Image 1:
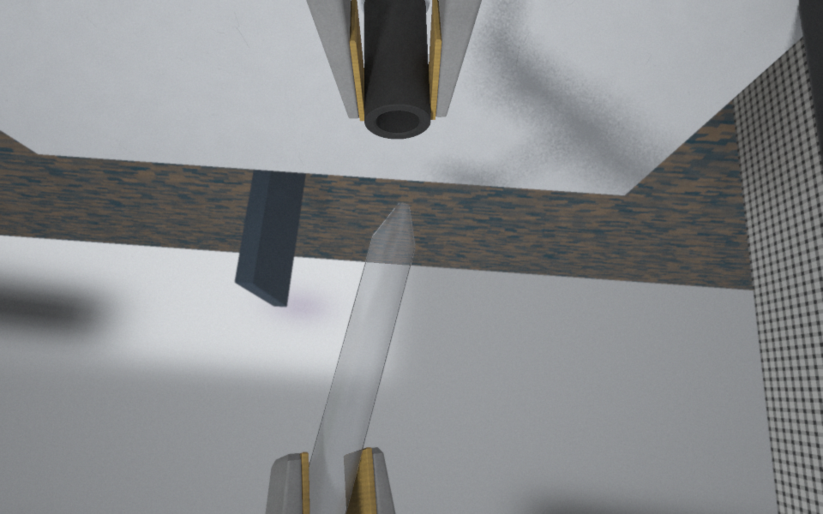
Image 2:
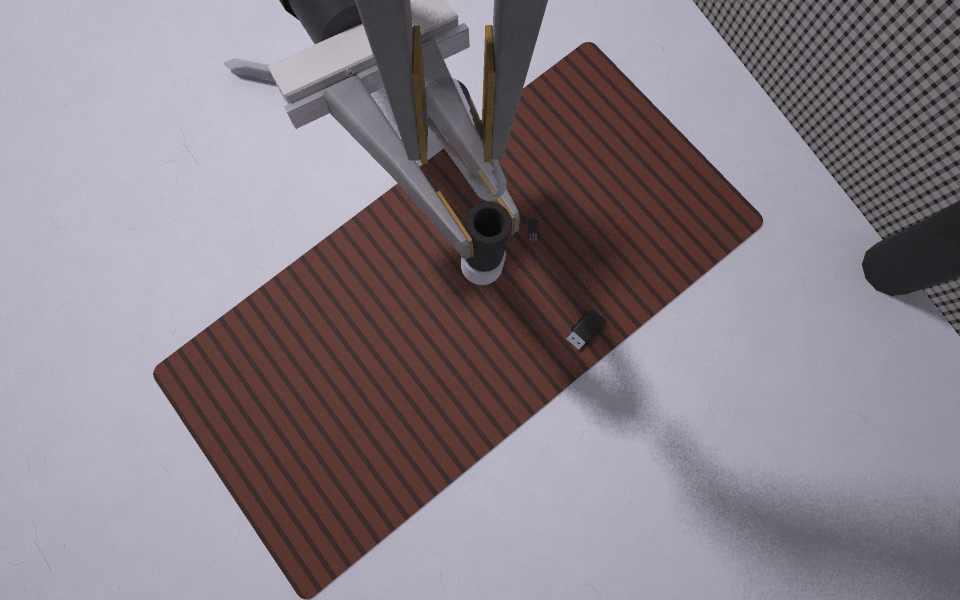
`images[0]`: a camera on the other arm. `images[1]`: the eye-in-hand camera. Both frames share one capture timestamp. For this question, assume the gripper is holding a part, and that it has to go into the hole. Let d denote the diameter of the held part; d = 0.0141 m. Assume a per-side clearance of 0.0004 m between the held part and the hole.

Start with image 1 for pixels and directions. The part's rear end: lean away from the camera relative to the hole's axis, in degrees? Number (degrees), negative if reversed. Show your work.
If it were straight, the part would be seen about 69° from end-on
It's seen about 74° from end-on
Its rear end leans 74 - 69 = 5° away from the camera, so its tip points toward the camera
So: 5
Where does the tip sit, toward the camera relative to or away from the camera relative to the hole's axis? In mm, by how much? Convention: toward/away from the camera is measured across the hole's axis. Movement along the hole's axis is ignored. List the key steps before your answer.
Image 1: tip at (404, 204), hole at (397, 123)
Image 2: tip at (493, 191), hole at (489, 222)
Let g be the gap along the axis, d the offset away from image 1's camera, and s the offset to the right in image 1
s ≈ 1.4 mm
In image 1 it looks 24.9 mm out along the axis: 0.87 g + 0.5 d = 24.9
In image 2 it looks 13.8 mm out along the axis: 0.38 g - 0.71 d + 0.6 s = 13.8
Solving: g = 29.9 mm, d = -2.2 mm
So: Toward, 2.2 mm
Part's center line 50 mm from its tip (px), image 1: (362, 359)
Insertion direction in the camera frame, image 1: [-0.03, -0.97, 0.25]
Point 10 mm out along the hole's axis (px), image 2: (490, 214)
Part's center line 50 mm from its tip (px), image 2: (475, 159)
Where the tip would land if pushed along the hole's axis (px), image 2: (489, 217)
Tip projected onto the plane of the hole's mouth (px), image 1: (401, 120)
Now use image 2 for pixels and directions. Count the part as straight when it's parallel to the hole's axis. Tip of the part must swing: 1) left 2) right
1
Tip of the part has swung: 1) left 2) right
2
